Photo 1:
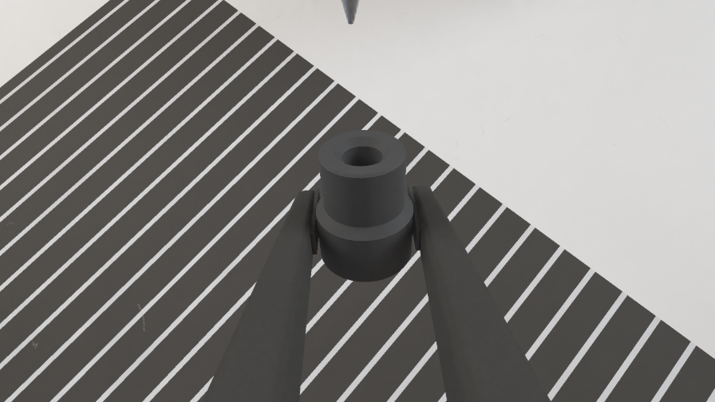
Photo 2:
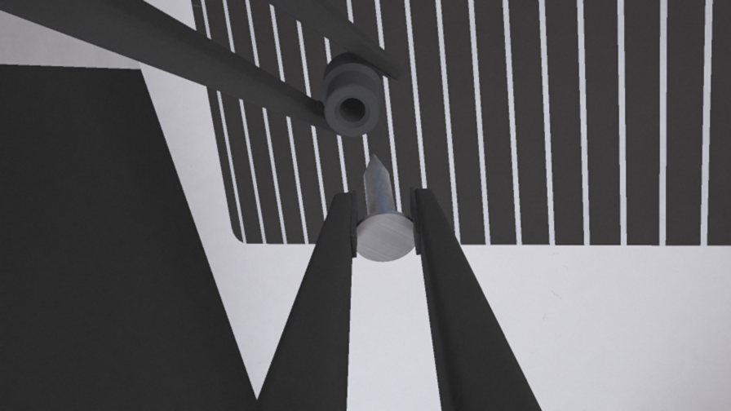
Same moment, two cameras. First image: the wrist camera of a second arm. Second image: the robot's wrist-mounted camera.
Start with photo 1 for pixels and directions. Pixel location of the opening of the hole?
(362, 150)
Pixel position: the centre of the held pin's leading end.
(350, 23)
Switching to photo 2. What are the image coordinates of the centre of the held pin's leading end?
(373, 155)
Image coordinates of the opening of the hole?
(352, 112)
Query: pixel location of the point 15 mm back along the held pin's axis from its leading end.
(379, 195)
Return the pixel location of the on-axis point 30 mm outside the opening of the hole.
(352, 171)
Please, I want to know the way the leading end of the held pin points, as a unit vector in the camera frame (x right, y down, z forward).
[-0.07, -0.63, 0.77]
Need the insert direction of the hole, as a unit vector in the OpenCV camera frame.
[-0.02, -0.58, 0.82]
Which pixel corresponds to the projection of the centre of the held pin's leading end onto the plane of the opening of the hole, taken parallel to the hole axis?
(370, 119)
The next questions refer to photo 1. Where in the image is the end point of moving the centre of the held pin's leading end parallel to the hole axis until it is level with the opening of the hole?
(356, 135)
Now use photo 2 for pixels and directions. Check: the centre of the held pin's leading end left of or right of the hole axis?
right
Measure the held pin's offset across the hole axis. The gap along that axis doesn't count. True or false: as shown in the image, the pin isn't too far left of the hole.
True
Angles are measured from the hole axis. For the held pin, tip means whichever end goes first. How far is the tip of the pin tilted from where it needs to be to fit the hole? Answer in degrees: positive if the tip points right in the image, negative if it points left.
-2.7°
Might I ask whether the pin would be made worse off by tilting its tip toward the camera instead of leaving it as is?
Yes
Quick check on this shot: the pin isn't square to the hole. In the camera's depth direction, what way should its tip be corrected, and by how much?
Away from the camera, 3.9°
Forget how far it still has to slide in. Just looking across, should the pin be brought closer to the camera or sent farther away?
closer
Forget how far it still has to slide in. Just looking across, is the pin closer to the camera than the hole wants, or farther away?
farther away
